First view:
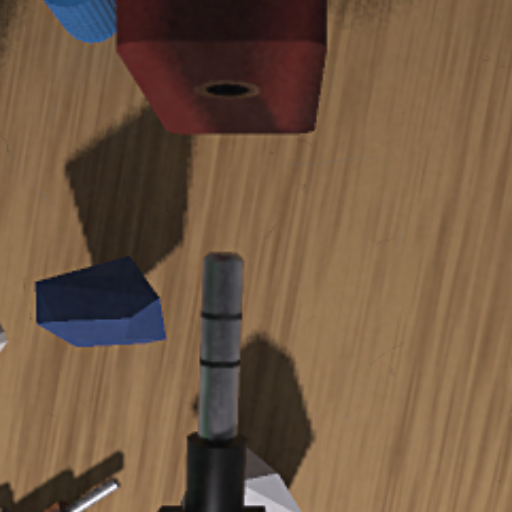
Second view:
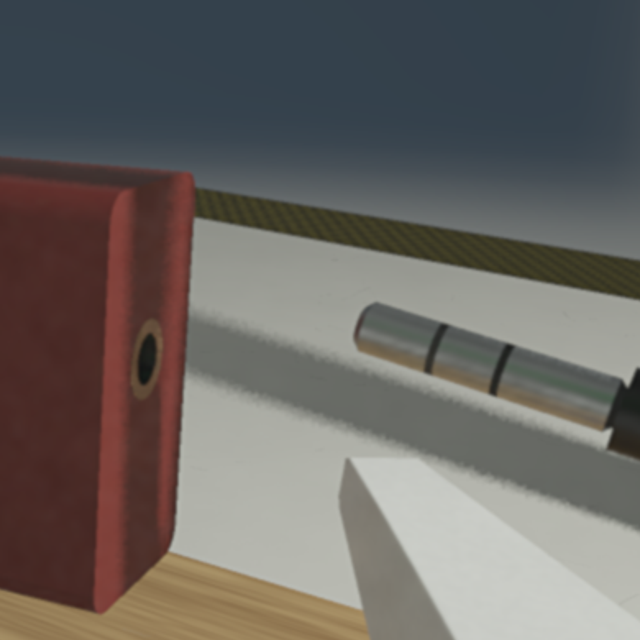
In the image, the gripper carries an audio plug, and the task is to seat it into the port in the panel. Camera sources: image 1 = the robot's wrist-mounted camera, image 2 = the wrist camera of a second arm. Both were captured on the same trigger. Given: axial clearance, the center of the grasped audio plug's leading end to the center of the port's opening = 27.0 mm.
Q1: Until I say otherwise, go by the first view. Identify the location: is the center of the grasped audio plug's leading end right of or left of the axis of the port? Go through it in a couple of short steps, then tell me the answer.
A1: Tip at (223, 253), port at (227, 89)
Gap along the axis ≈ 27.0 mm
Pushed straight in, it lands at (223, 74)
Its miss has a component of 4.6 px left
Scale that way ≈ 6.4 px/mm
Offset = 4.6 / 6.4 = 0.7 mm
Final answer: left
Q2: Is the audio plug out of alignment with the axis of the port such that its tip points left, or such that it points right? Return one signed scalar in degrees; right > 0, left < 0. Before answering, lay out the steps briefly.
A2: Tip at (223, 253)
30 mm back along its center line: (217, 438)
If it were straight, that would be at (224, 446)
The difference has a component of 7.4 px left
At about 6.33 px/mm, that's 7.4 / 6.33 = 1.2 mm
Its rear end leans asin(1.2 / 30) = 2° that way, so its tip points right
Final answer: 2
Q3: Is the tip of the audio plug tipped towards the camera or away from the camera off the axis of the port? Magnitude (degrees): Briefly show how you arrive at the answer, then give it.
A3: If it were straight, the audio plug would be seen about 85° from end-on
It's seen about 96° from end-on
Its rear end leans 96 - 85 = 11° away from the camera, so its tip points towards the camera
Final answer: 11 deg towards
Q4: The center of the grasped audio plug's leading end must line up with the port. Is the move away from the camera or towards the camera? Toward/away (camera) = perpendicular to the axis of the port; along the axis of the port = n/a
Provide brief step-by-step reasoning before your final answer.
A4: The first view: tip at (223, 253), port at (227, 89)
The second view: tip at (360, 324), port at (146, 359)
Let g be the gap along the axis, d the offset away from the first view's camera, and s the offset to the right in the first view
s ≈ -0.7 mm
In the first view it looks 23.8 mm out along the axis: 0.96 g + 0.26 d = 23.8
In the second view it looks -7.9 mm across the axis (down is positive): 0.98 d - 0.21 s = -7.9
Solving: g = 27.0 mm, d = -8.2 mm
Final answer: away
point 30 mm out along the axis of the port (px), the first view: (228, 275)
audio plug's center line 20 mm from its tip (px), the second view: (529, 378)
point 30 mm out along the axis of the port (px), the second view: (379, 394)
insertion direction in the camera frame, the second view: [-0.88, -0.14, 0.45]
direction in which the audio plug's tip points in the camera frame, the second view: [-0.84, -0.32, 0.44]
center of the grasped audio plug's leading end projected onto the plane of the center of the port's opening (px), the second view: (149, 297)
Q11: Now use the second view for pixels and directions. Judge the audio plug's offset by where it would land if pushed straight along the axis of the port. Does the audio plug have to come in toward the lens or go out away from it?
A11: out
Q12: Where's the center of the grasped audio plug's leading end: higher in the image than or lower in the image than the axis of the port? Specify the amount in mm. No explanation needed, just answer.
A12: 8.0 mm higher
